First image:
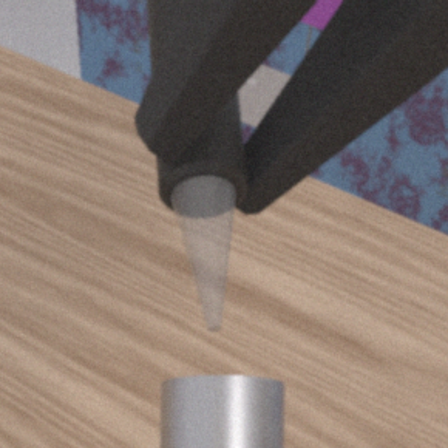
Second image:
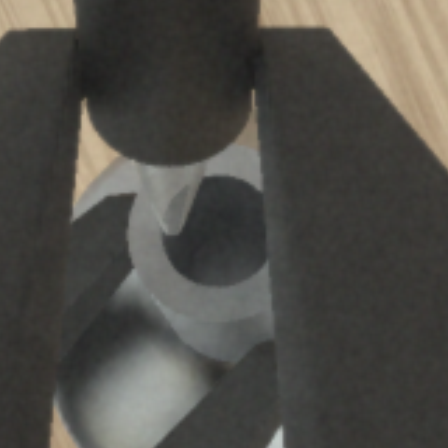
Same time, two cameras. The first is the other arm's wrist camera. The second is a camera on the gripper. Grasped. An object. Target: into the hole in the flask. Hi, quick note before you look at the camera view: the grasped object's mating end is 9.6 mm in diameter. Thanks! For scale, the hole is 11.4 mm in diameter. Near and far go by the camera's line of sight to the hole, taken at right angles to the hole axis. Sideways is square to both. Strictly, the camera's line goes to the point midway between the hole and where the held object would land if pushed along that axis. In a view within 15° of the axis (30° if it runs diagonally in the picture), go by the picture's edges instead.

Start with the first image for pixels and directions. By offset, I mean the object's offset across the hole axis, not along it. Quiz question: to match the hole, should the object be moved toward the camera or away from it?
Away from it

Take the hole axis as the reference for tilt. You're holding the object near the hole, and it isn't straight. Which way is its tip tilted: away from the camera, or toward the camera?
toward

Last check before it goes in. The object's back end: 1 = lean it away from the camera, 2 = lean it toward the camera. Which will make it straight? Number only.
2

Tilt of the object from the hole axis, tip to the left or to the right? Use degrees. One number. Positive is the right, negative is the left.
5

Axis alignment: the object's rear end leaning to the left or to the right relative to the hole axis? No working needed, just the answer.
Left

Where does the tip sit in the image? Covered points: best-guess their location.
x=214, y=329

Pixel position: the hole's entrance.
x=222, y=384

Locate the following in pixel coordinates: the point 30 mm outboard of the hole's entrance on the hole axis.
x=224, y=181

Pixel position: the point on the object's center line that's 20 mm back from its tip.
x=204, y=205

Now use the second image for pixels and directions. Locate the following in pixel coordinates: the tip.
x=172, y=225

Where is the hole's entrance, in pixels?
x=218, y=230

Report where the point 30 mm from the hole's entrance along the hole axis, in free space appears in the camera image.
x=179, y=129

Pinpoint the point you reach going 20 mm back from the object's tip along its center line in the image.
x=169, y=111

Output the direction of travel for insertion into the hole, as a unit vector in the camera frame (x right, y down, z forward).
[0.13, 0.38, 0.92]

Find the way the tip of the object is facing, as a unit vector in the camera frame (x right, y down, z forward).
[0.01, 0.57, 0.82]

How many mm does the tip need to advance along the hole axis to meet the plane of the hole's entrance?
7.4 mm

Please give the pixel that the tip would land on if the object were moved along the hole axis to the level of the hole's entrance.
x=182, y=245

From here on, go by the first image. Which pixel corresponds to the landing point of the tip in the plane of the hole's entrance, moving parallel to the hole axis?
x=213, y=381

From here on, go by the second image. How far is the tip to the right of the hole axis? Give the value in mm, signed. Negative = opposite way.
-3.9

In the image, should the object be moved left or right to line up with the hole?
Right
